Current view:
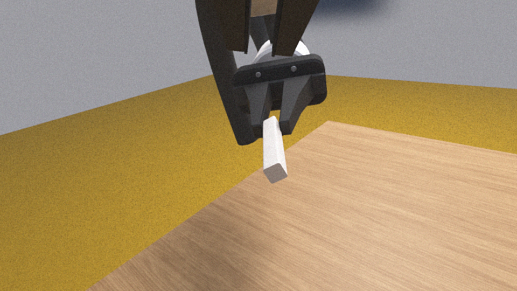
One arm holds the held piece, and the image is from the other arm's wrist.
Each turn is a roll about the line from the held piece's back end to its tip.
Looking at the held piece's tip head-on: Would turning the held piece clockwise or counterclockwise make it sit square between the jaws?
clockwise
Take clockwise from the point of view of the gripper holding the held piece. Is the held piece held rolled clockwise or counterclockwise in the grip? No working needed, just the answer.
clockwise
